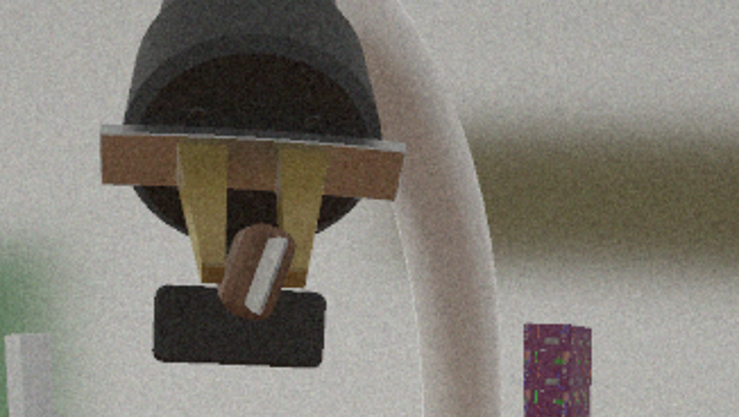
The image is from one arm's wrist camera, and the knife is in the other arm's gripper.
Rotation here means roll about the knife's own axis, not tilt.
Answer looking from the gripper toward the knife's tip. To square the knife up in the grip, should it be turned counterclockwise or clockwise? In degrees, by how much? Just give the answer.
16° clockwise

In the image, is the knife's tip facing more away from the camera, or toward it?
Toward

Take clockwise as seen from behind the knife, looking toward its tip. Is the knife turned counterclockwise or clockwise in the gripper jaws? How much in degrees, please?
16° counterclockwise

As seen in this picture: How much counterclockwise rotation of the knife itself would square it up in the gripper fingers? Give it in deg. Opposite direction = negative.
+16

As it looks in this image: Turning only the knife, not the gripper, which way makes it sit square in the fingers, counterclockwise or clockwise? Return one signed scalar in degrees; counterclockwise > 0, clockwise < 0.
+16
